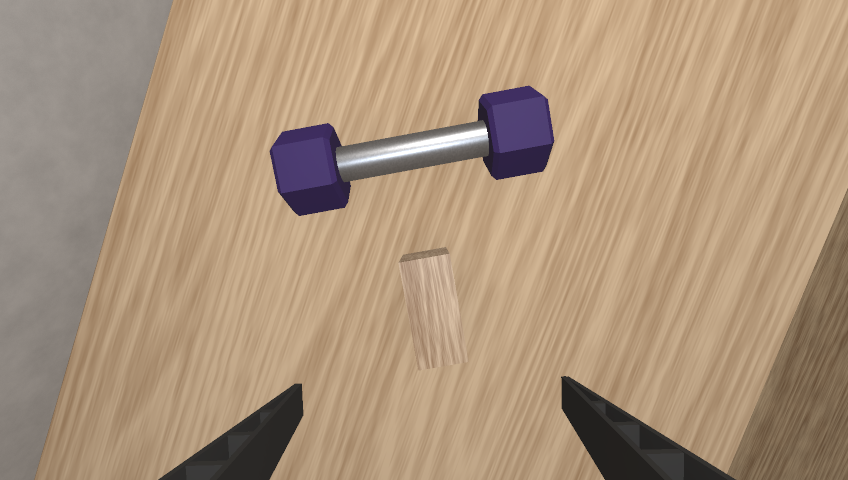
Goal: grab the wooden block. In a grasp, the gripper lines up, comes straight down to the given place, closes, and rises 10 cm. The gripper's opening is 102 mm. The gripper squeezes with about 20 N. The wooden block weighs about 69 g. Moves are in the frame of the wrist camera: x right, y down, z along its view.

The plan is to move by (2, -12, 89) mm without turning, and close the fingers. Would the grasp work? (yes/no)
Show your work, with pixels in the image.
Open fingertips: (349, 321) and (513, 316)
Their height above the table: 56 mm
Way in: clear.
Between the pads: nothing. They close 8 mm short of it.
Answer: no
